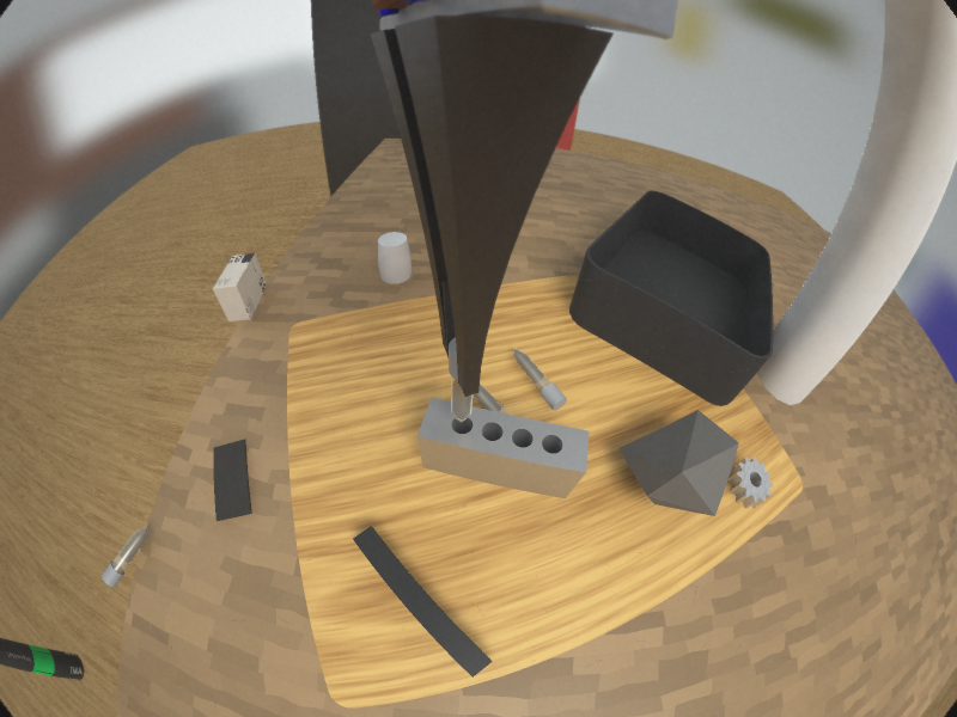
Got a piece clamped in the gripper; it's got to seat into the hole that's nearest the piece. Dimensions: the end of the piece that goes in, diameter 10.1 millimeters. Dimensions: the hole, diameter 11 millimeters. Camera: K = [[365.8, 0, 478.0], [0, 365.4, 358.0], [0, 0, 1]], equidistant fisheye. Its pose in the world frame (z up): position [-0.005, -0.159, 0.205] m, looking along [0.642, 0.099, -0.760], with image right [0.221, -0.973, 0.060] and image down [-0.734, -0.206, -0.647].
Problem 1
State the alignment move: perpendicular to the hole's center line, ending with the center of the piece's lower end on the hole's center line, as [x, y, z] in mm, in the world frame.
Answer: [-0.8, -0.9, 0.0]
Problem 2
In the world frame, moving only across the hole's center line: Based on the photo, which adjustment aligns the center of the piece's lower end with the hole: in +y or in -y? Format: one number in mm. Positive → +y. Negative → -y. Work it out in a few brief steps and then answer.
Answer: Move right ≈ 0.7 mm, along [0.21, -0.98, 0.00]
Move away from the camera ≈ -1.0 mm, along [0.98, 0.21, 0.00]
y: 0.7 × -0.98 + -1.0 × 0.21 = -0.9 mm
Answer: -0.9
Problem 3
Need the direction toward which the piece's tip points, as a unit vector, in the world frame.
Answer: [0.00, 0.00, -1.00]
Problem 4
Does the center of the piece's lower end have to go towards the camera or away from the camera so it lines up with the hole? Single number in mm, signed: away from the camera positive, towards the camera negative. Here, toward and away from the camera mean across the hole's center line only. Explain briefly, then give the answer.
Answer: Tip at (461, 420), hole at (462, 424)
Gap along the axis ≈ 3.0 mm
Pushed straight in, it lands at (460, 423)
Its miss has a component of 1.6 px away from the camera
Scale that way ≈ 1.66 px/mm
Offset = 1.6 / 1.66 = 1.0 mm
Answer: -1.0
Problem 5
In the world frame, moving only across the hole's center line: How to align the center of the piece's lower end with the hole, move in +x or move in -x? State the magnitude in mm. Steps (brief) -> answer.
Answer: Move right ≈ 0.7 mm, along [0.21, -0.98, 0.00]
Move away from the camera ≈ -1.0 mm, along [0.98, 0.21, 0.00]
x: 0.7 × 0.21 + -1.0 × 0.98 = -0.8 mm
Answer: -x, 0.8 mm
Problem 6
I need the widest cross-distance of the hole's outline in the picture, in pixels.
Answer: 21 px
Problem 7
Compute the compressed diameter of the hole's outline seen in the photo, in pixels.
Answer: 18 px
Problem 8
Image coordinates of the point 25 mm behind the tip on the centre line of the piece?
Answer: (462, 392)
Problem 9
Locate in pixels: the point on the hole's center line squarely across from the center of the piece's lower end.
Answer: (462, 421)
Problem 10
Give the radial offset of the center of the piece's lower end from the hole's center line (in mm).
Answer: 1.2 mm
